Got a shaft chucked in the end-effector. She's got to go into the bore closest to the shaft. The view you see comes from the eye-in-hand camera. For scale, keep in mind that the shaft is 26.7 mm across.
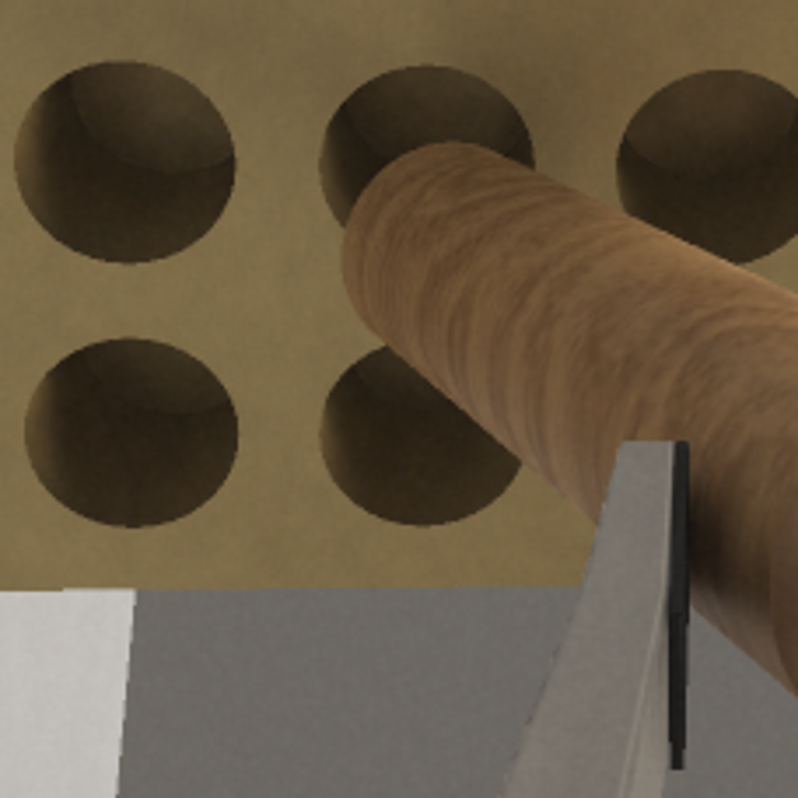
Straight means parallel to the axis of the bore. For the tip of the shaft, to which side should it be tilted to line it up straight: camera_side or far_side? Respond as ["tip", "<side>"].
["tip", "camera_side"]

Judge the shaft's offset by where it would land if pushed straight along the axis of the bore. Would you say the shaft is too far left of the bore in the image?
No

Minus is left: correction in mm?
-3 mm

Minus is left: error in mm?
3 mm

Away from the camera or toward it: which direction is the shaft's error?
Away from the camera.

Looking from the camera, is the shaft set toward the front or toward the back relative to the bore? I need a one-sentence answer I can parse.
It is set toward the back.

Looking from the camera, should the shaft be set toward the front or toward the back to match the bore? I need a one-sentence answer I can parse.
It should be set toward the front.

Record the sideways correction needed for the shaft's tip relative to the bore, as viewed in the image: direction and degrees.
Right, 19.4°

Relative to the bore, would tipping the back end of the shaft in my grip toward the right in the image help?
No
